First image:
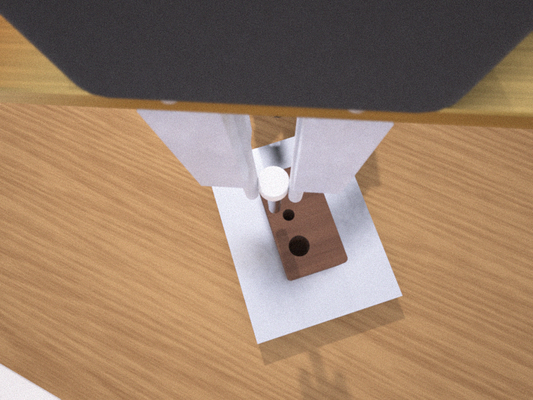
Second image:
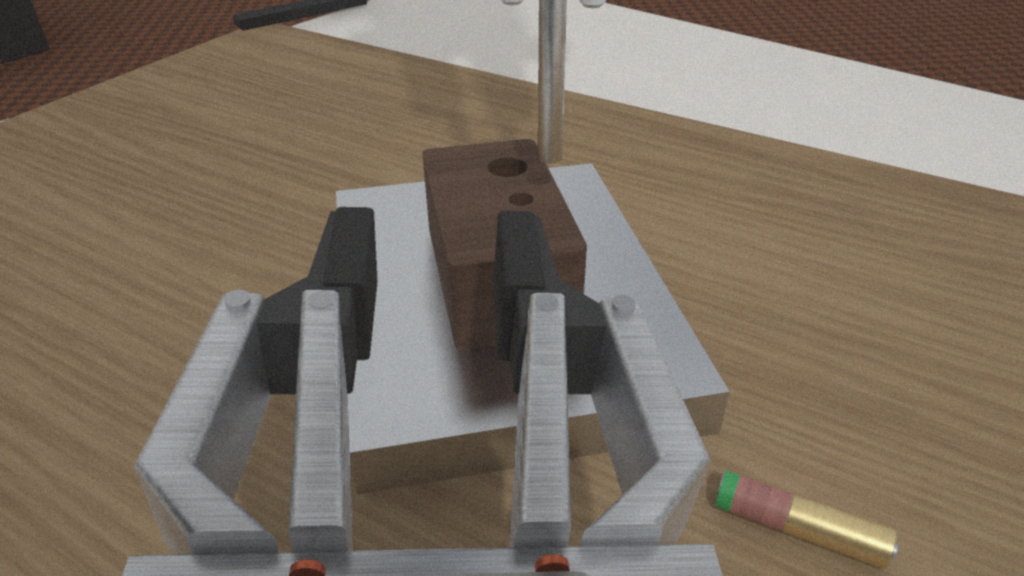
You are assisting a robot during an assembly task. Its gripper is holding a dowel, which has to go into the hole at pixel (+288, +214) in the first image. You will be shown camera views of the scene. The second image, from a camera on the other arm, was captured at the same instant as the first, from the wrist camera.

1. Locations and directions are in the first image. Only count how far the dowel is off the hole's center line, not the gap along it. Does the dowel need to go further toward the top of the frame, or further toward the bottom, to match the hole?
Further toward the bottom
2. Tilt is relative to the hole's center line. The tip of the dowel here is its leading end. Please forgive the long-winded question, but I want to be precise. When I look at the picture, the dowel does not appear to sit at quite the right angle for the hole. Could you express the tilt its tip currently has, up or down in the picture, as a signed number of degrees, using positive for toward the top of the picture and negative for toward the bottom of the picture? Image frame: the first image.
+2.2°
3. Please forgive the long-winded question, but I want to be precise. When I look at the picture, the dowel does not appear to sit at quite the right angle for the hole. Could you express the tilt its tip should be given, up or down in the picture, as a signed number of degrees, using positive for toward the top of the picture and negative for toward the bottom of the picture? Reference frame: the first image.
-2.2°
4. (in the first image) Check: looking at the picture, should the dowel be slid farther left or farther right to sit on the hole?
Farther right
